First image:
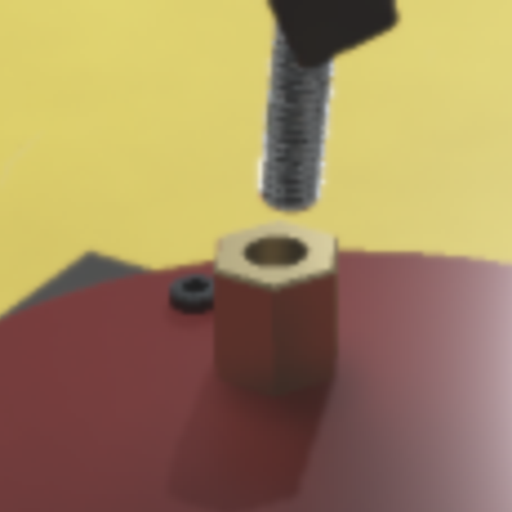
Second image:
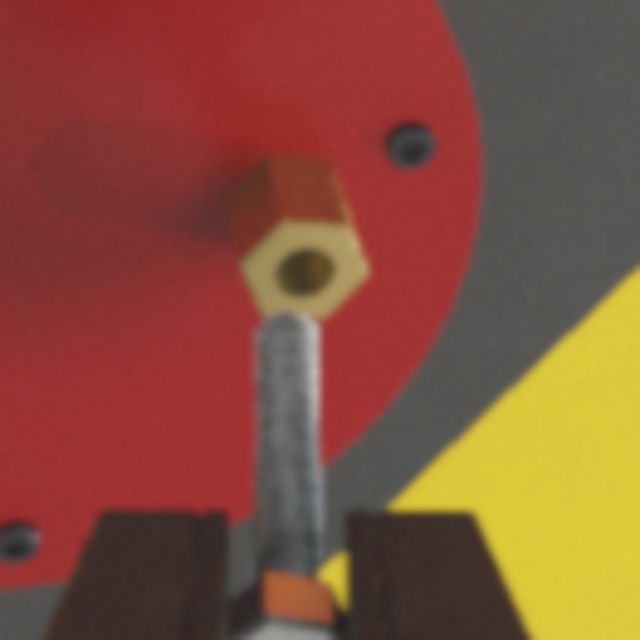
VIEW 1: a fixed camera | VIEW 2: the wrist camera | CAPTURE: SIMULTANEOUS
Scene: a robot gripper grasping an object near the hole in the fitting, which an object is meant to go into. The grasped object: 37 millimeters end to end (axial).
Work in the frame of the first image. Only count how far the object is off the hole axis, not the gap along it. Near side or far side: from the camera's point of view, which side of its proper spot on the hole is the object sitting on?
Near side

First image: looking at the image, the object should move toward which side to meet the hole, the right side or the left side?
the left side

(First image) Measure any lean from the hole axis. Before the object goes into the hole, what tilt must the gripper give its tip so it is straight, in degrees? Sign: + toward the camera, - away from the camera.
+9°

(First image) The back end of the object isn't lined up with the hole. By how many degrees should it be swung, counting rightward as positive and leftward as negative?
-5°

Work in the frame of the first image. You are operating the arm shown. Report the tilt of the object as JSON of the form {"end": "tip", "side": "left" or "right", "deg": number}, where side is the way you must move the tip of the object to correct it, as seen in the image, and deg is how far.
{"end": "tip", "side": "right", "deg": 5}
